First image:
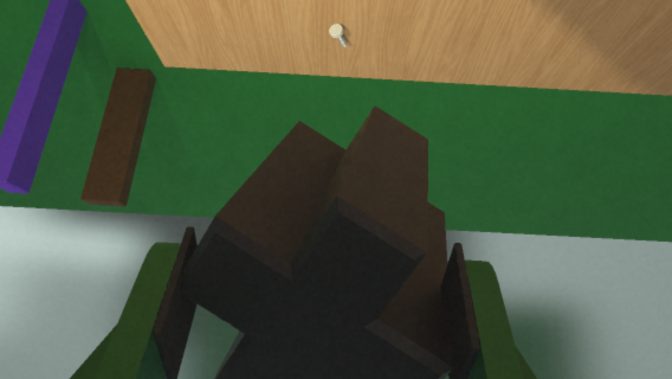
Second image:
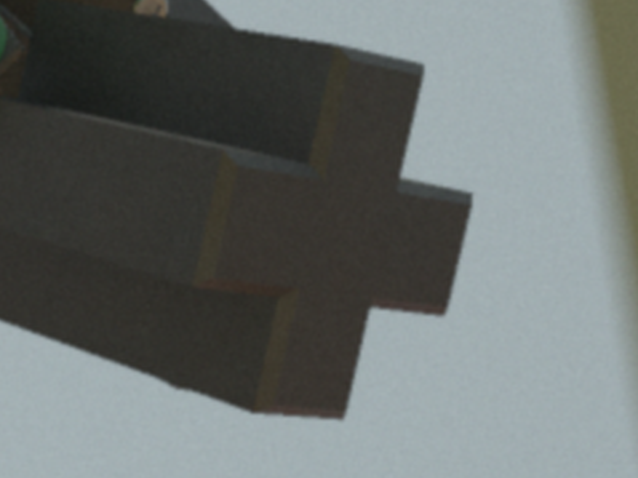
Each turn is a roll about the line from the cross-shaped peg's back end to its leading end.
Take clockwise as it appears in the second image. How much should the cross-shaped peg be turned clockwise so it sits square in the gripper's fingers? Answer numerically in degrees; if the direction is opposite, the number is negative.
27
